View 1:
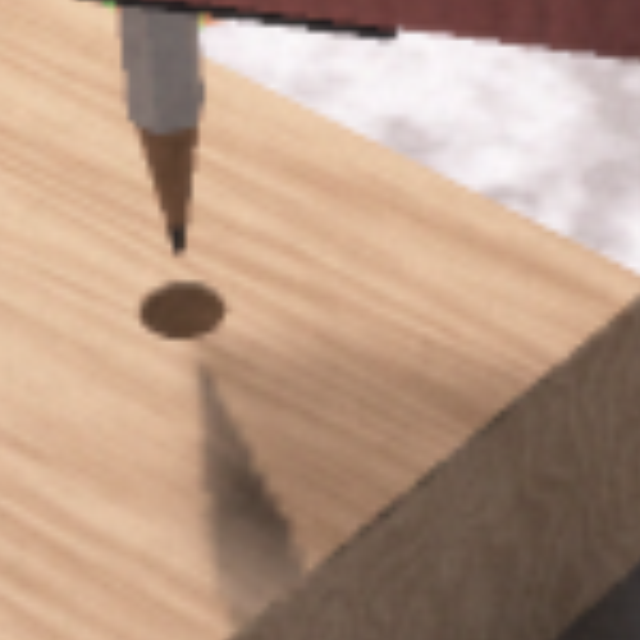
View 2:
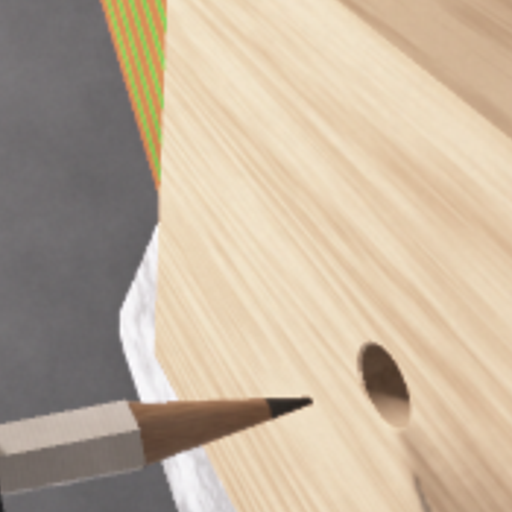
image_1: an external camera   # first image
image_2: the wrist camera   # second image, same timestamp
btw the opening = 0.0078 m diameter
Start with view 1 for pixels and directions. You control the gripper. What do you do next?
It's lined up and straight, so slide it straight in.
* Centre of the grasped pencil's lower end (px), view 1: [179, 255]
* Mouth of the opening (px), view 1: [182, 309]
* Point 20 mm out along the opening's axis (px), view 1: [167, 138]
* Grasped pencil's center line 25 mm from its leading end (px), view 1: [159, 33]
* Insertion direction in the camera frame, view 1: [-0.03, 0.75, 0.66]
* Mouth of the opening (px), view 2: [382, 386]
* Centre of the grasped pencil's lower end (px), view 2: [311, 400]
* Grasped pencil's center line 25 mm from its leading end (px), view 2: [42, 452]
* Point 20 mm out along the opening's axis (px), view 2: [164, 428]
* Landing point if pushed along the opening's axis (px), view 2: [383, 386]
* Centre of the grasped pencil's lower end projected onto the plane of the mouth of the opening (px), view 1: [184, 309]

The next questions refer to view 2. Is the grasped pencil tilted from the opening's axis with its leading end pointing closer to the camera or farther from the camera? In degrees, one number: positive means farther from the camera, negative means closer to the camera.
0.0
